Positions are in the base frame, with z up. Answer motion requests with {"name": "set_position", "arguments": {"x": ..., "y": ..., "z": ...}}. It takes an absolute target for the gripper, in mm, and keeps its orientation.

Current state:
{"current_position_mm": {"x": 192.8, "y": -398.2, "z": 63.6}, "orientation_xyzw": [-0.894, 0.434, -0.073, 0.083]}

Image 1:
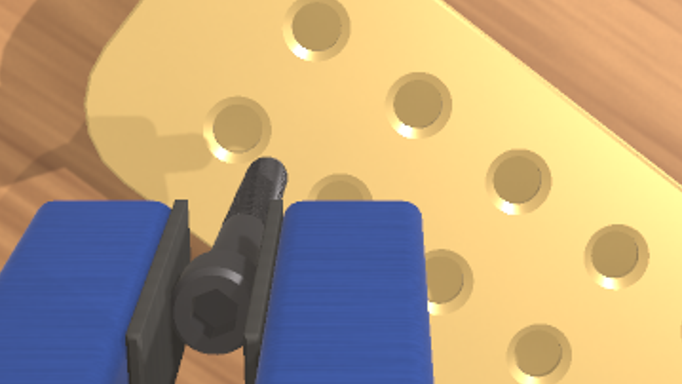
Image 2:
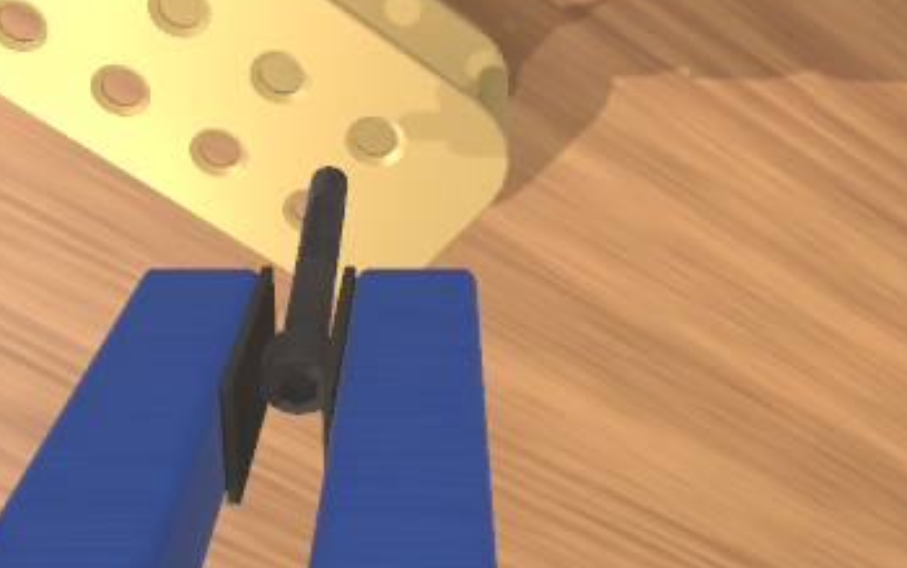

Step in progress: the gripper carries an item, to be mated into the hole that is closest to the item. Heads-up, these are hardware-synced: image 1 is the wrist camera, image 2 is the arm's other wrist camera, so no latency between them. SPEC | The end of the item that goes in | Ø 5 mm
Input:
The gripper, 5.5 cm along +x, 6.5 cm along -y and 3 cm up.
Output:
{"name": "set_position", "arguments": {"x": 247.8, "y": -463.2, "z": 93.6}}
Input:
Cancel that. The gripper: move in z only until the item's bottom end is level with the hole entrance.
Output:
{"name": "set_position", "arguments": {"x": 192.8, "y": -398.2, "z": 50.2}}
